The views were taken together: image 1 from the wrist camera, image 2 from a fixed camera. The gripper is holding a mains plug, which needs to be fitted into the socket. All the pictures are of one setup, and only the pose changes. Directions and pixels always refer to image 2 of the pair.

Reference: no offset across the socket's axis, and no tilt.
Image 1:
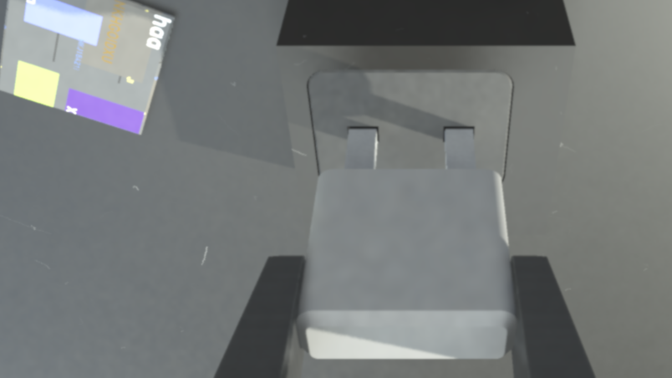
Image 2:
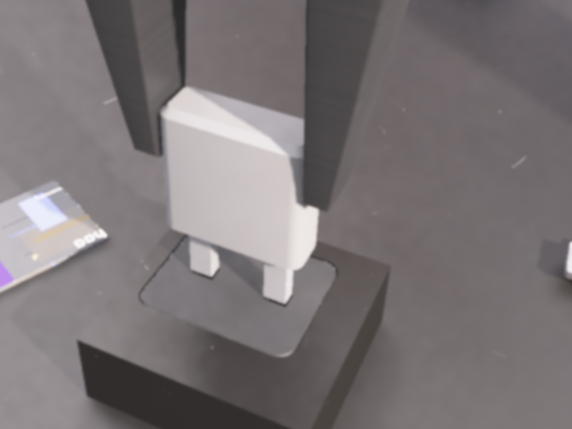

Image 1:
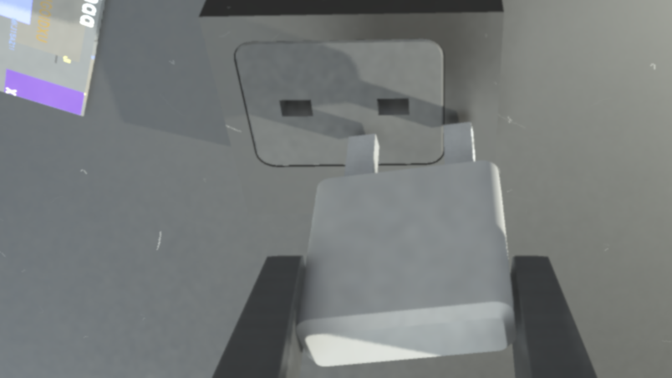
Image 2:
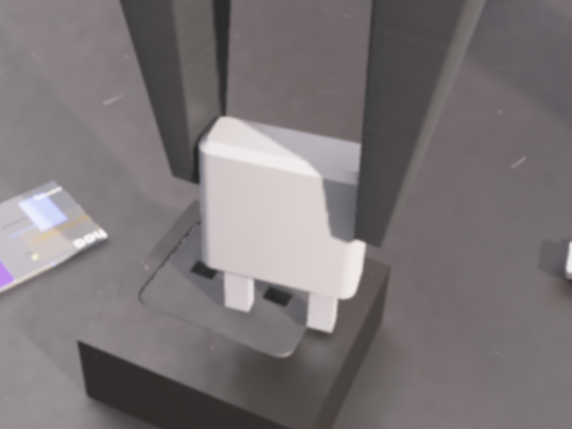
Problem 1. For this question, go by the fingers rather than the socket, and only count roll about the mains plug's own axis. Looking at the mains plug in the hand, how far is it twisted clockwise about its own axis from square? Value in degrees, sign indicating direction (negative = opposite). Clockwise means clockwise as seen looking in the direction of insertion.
-9
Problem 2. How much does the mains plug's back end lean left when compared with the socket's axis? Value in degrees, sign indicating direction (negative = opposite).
0
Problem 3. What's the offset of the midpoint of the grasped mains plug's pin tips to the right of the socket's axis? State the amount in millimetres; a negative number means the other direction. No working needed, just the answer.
10.5
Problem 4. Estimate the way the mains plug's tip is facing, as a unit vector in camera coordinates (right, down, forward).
[-0.05, 0.80, 0.60]
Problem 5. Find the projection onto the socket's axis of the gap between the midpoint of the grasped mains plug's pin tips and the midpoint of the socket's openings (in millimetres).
1.8 mm
